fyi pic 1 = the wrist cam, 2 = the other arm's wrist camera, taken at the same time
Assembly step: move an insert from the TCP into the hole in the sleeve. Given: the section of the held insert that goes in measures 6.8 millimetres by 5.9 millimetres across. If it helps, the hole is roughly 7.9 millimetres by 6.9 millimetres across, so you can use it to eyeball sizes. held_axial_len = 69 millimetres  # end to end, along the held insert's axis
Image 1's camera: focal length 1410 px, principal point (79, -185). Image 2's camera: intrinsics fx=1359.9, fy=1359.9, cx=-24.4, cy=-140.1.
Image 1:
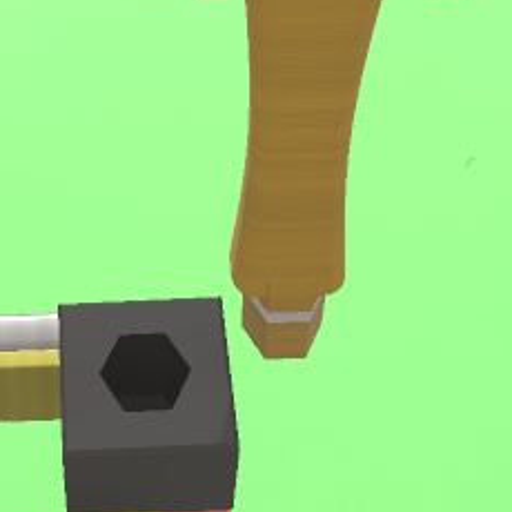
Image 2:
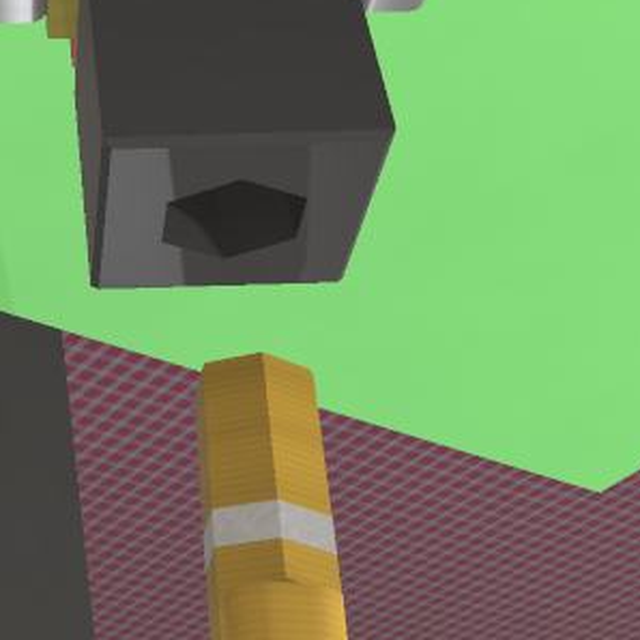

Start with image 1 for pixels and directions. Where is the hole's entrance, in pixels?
(145, 371)

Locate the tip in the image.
(281, 326)

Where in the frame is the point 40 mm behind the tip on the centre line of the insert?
(304, 66)

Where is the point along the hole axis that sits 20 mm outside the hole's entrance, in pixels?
(146, 247)

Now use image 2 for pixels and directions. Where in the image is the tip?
(252, 379)

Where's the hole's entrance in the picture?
(232, 220)

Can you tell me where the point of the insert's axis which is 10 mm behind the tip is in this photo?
(271, 576)

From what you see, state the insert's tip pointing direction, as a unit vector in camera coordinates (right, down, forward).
[0.05, -0.69, 0.72]

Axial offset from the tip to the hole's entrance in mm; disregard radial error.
3 mm

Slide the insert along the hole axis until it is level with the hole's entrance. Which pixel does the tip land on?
(243, 325)

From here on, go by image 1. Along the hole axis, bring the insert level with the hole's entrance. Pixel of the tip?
(278, 343)

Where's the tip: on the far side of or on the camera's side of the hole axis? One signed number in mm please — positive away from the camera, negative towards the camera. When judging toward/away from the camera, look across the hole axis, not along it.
+4

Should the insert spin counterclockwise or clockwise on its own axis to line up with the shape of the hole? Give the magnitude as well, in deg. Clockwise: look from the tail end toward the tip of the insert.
Counterclockwise, 1.9 deg

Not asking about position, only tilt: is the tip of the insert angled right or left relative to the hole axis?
Right

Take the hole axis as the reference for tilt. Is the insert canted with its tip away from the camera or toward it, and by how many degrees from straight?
Tip away from the camera, 4.5°

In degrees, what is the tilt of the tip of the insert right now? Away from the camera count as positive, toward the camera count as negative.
+4.5°
